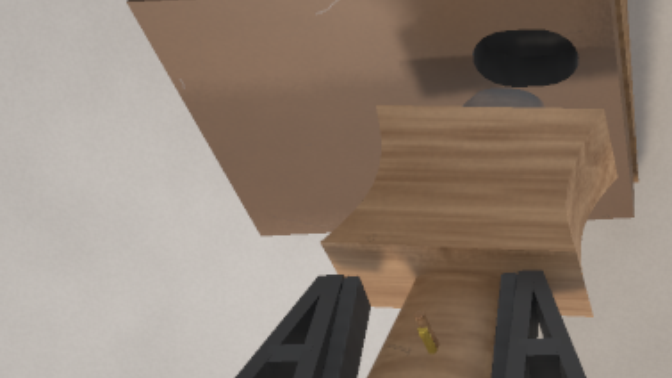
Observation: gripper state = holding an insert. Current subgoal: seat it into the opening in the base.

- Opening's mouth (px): (525, 59)
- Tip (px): (509, 107)
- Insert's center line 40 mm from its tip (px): (443, 340)
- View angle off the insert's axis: 51°
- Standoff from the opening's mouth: 6.5 mm
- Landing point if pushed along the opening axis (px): (512, 77)
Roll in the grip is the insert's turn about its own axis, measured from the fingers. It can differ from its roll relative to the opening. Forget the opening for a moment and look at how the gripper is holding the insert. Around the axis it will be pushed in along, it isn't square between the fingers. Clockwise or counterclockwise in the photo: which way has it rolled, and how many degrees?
counterclockwise, 6 degrees
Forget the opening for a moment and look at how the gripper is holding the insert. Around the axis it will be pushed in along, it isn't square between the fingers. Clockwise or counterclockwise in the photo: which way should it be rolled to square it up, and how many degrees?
clockwise, 6 degrees
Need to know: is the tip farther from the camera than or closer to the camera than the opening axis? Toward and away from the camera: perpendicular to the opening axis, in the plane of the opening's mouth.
Farther
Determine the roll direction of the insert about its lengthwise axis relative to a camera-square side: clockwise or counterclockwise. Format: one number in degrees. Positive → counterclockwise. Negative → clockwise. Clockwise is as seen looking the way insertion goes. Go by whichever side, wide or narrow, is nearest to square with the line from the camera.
+22
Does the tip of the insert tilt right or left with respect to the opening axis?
Right
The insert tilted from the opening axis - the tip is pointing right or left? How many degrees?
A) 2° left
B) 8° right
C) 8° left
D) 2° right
B
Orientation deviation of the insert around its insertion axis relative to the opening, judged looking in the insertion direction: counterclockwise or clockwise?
counterclockwise
